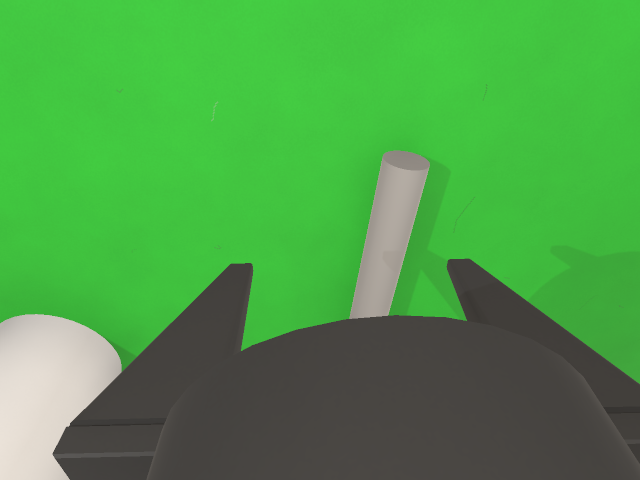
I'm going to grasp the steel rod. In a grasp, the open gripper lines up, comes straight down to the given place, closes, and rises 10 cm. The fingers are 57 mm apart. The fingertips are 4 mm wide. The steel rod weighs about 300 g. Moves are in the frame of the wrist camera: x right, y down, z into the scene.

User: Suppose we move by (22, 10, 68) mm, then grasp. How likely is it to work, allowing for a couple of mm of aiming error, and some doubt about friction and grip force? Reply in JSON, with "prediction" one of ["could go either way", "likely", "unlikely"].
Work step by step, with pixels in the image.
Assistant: Open fingertips: (325, 279) and (449, 276)
Their height above the table: 28 mm
Way in: clear.
Between the pads: nothing. They close 8 mm short of it.
Answer: {"prediction": "unlikely"}
